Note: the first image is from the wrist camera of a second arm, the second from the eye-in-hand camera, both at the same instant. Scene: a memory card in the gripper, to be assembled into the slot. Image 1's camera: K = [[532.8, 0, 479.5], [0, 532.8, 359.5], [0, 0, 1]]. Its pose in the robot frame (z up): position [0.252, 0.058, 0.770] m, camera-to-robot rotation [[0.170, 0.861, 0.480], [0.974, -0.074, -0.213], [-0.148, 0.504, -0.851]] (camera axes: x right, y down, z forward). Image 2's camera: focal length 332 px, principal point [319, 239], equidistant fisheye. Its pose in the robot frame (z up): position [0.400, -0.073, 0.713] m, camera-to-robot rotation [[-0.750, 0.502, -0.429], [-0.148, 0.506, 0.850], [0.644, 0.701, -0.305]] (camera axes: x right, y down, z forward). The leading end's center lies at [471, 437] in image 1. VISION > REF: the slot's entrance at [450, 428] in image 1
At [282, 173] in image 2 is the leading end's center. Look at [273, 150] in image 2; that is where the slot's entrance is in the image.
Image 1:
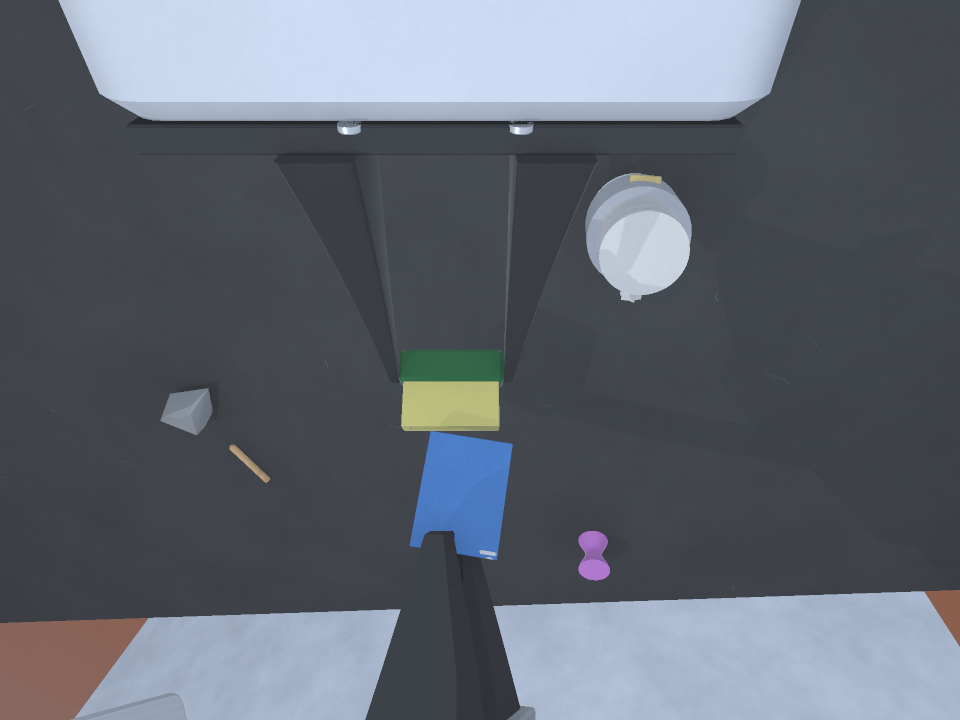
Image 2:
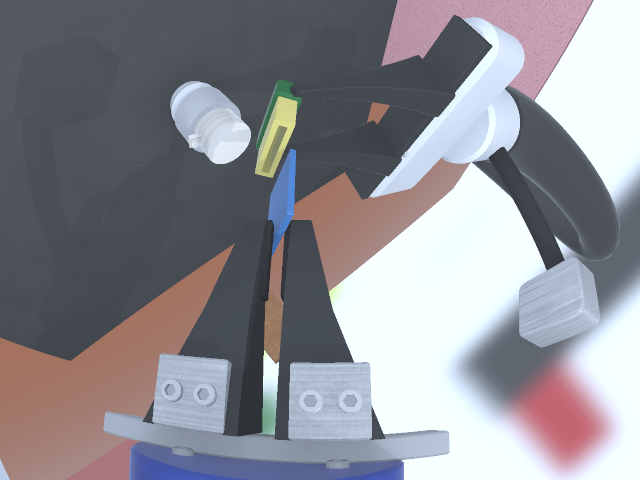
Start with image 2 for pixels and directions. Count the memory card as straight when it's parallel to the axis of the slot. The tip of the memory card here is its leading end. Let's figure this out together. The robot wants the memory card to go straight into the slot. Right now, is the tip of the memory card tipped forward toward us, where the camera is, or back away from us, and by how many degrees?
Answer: Back away from us, 8.9 degrees.
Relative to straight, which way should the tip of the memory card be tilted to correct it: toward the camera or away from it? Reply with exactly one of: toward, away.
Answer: toward
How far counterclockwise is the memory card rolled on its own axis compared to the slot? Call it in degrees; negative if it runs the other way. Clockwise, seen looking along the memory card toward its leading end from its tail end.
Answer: -1.5
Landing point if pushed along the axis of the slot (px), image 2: [283, 165]
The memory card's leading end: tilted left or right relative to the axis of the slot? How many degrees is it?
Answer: Left, 0.5 degrees
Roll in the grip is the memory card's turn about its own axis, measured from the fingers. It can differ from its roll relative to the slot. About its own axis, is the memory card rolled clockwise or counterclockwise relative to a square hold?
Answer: Clockwise
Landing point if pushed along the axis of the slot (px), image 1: [471, 424]
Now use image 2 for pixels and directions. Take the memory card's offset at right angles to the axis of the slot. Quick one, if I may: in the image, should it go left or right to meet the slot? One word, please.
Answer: left
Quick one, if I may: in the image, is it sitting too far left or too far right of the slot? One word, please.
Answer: right
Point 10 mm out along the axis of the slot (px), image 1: [450, 461]
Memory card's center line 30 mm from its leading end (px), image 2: [278, 234]
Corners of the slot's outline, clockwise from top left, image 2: [278, 125], [287, 127], [268, 173], [261, 171]
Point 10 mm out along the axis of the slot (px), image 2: [270, 170]
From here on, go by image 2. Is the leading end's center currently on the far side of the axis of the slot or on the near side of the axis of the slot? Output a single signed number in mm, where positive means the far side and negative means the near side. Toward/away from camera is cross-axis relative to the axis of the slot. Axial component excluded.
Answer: 7.4
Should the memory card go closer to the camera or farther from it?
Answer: Closer
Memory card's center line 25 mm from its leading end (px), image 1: [457, 526]
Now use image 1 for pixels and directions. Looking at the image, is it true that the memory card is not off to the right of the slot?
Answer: No
